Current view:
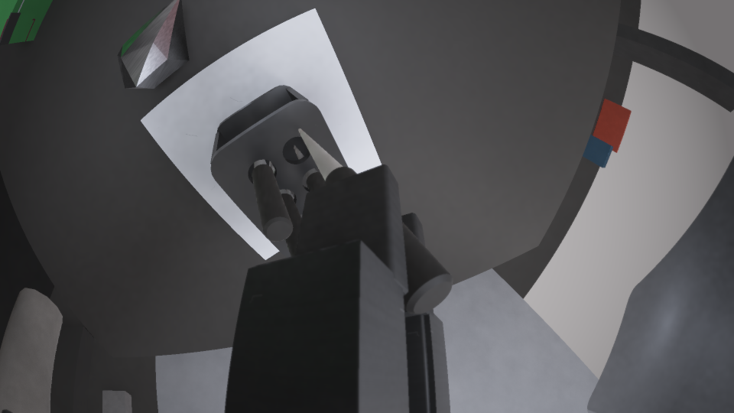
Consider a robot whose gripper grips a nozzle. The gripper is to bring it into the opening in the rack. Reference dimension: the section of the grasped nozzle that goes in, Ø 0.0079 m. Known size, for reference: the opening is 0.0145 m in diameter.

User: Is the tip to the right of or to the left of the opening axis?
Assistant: Right
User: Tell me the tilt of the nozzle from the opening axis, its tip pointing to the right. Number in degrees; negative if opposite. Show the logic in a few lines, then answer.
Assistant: Tip at (299, 130)
50 mm back along its center line: (335, 175)
If it were straight, that would be at (335, 175)
The difference has a component of 0.0 px to the left
At about 3.05 px/mm, that's 0.0 / 3.05 = 0.0 mm
Its back end leans asin(0.0 / 50) = 0° that way
Answer: 0
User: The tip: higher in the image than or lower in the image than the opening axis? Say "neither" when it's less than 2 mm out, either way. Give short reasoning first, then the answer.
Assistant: Tip at (299, 130), opening at (297, 150)
Gap along the axis ≈ 0.1 mm
Pushed straight in, it lands at (299, 129)
Its miss has a component of 19.9 px toward the top of the picture
Scale that way ≈ 1.93 px/mm
Offset = 19.9 / 1.93 = 10.3 mm
Answer: Higher
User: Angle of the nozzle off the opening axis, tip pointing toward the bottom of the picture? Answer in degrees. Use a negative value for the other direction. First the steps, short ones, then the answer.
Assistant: Tip at (299, 130)
50 mm back along its center line: (335, 175)
If it were straight, that would be at (335, 175)
The difference has a component of 0.0 px toward the bottom of the picture
At about 2.77 px/mm, that's 0.0 / 2.77 = 0.0 mm
Its back end leans asin(0.0 / 50) = 0° that way
Answer: 0
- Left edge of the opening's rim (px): (282, 154)
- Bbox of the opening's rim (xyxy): [282, 136, 311, 164]
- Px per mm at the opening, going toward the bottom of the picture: 1.9
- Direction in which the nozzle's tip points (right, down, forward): [-0.44, -0.53, 0.73]
